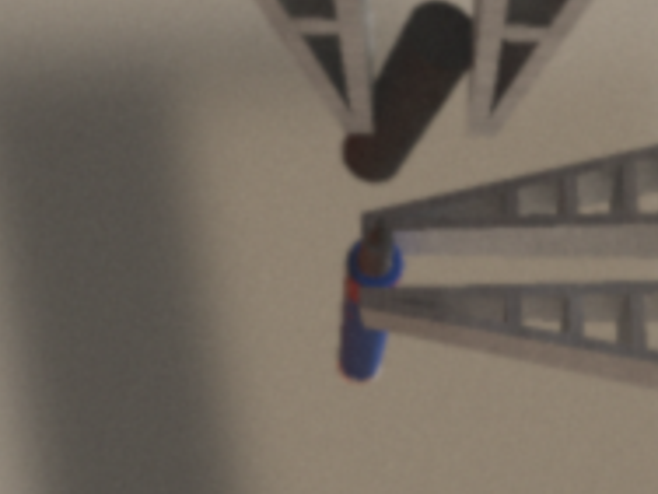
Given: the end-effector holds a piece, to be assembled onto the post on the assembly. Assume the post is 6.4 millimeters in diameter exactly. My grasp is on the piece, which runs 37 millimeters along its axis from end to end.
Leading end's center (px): (371, 155)
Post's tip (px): (381, 221)
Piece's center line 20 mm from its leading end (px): (406, 95)
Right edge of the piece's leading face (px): (401, 163)
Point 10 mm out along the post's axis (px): (384, 197)
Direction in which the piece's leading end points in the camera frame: [-0.36, 0.26, 0.90]
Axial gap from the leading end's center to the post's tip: 9.6 mm
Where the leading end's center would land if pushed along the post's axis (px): (368, 180)
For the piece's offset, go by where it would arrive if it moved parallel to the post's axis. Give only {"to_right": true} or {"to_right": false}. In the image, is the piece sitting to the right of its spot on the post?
{"to_right": false}
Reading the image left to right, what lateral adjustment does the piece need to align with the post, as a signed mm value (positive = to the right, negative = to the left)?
+3.1 mm
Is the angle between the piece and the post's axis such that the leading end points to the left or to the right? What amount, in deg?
Left, 12°
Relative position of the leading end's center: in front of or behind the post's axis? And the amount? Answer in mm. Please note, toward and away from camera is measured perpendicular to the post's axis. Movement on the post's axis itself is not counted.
Behind, 7.2 mm
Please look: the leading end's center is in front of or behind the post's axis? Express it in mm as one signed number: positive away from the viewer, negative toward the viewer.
7.2
